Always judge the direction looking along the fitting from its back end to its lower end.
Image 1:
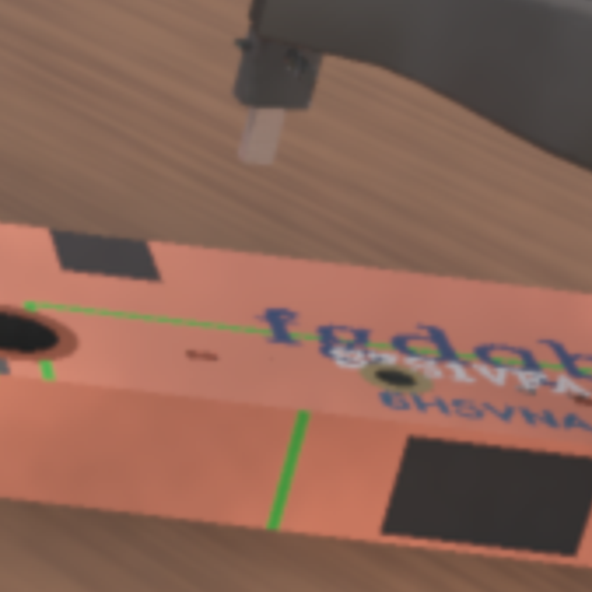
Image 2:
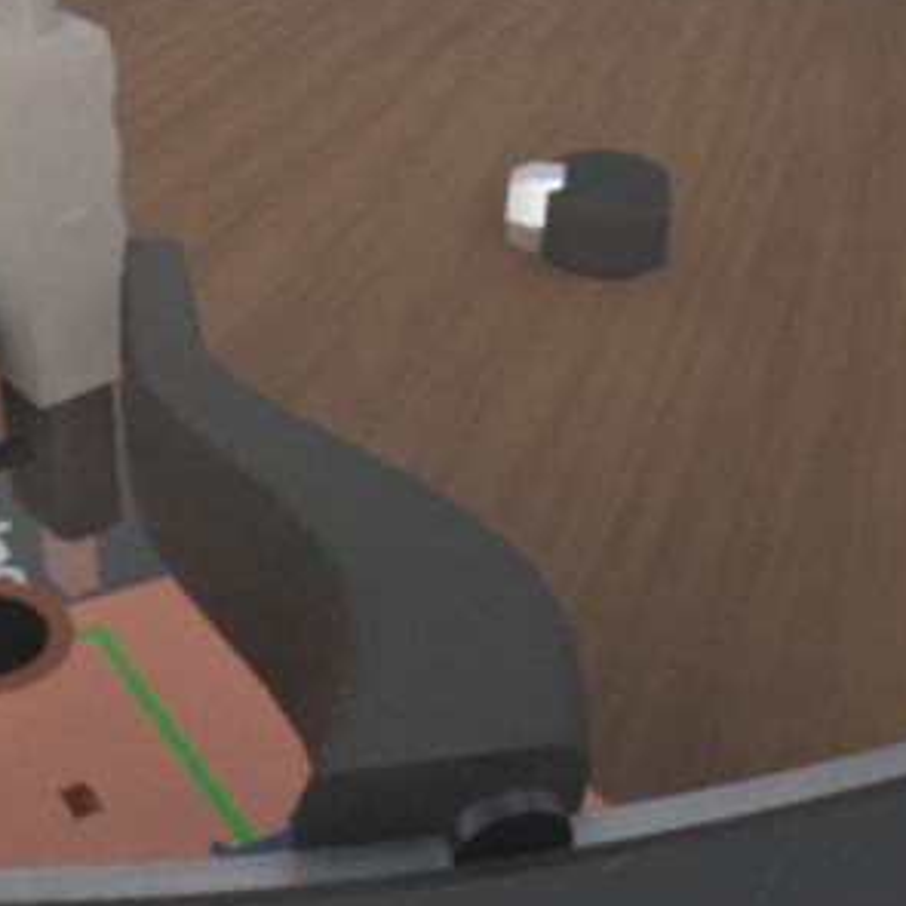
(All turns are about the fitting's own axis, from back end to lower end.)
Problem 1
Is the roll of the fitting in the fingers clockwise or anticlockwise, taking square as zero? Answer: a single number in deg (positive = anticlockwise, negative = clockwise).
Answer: 30
